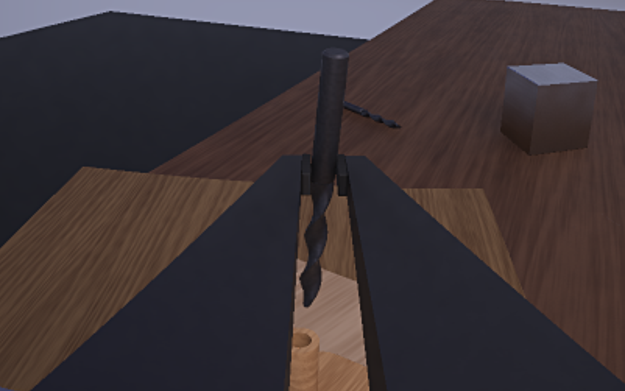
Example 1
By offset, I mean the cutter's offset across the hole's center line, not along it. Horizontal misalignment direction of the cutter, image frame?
right
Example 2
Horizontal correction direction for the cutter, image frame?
left
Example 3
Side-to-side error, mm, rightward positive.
3 mm
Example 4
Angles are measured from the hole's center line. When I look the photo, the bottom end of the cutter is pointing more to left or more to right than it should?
left
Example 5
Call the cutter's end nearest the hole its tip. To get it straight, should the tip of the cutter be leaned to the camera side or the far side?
Lean it 5° to the camera side.
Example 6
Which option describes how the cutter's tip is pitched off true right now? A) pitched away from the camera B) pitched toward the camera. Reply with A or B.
A
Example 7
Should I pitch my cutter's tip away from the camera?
No.
